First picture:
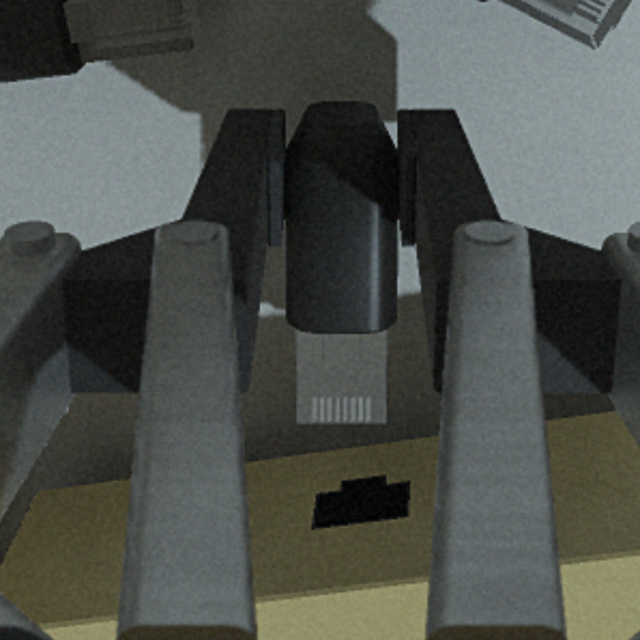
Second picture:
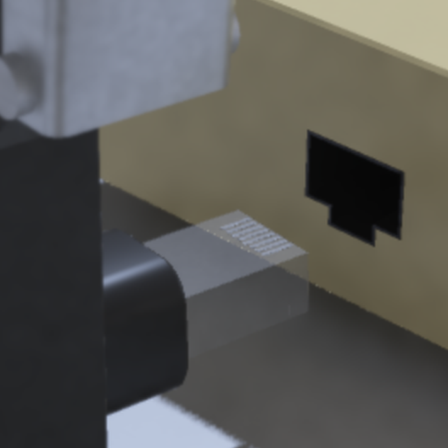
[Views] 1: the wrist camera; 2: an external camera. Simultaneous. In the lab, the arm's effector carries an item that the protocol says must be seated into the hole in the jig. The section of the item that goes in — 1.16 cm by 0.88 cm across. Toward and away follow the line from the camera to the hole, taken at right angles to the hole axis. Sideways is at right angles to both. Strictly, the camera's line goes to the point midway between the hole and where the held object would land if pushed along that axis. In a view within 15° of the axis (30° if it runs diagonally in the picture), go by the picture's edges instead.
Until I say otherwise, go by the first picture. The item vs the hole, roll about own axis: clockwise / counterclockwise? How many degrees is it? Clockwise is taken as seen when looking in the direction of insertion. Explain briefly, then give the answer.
Across its tip, its midline runs from (297, 411) to (385, 411)
Matched to the hole, that would run from (297, 409) to (385, 412)
So it's rolled about 4° counterclockwise
So: 4° counterclockwise
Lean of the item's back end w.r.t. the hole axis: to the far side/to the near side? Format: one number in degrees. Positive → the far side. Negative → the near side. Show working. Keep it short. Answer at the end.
If it were straight, the item would be seen about 60° from end-on
It's seen about 58° from end-on
Its back end leans 60 - 58 = 2° to the near side, so its tip points to the far side
So: -2
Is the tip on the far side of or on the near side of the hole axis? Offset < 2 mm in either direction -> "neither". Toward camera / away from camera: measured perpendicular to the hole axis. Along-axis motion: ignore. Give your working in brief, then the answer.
The first picture: tip at (341, 411), hole at (361, 505)
The second picture: tip at (274, 259), hole at (353, 184)
Let g be the gap along the axis, d the offset away from the first picture's camera, and s the offset to the right in the first picture
s ≈ 0.3 mm
In the first picture it looks 12.3 mm out along the axis: 0.83 g + 0.56 d = 12.3
In the second picture it looks 2.6 mm across the axis (down is positive): 0.85 d - 0.52 s = 2.6
Solving: g = 12.6 mm, d = 3.2 mm
So: Far side
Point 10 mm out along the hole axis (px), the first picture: (346, 441)
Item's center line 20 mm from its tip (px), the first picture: (341, 274)
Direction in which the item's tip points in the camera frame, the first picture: [0.00, 0.93, 0.36]
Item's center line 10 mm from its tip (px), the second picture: (192, 290)
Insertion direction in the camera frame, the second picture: [0.64, -0.36, 0.68]
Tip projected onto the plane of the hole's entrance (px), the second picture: (355, 212)
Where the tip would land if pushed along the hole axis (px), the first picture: (360, 491)
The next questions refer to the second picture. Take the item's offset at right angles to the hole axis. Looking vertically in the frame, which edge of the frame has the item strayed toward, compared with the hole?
The bottom edge
